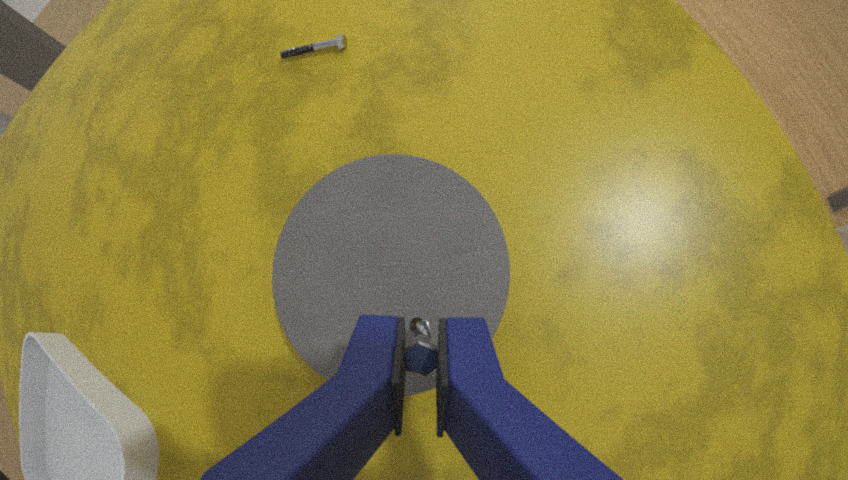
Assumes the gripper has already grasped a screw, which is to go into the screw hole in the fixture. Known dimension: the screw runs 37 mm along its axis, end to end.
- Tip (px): (422, 327)
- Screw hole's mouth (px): (417, 325)
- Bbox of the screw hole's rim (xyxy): [409, 317, 425, 333]
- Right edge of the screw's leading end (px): (430, 327)
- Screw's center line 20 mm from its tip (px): (422, 342)
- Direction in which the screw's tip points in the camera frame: [0.01, 0.02, 1.00]
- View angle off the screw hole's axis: 10°

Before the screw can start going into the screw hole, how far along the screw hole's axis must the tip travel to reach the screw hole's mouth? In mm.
Hard to tell from nearly end-on: roughly 3 to 17 mm. A side view would settle it.
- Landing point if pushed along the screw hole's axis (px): (425, 326)
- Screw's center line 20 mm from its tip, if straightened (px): (411, 329)

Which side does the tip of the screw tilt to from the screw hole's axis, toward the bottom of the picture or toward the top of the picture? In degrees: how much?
10° up

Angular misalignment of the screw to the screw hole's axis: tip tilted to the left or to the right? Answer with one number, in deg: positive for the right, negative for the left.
-8

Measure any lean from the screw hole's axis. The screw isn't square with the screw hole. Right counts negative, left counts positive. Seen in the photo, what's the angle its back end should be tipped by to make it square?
8°
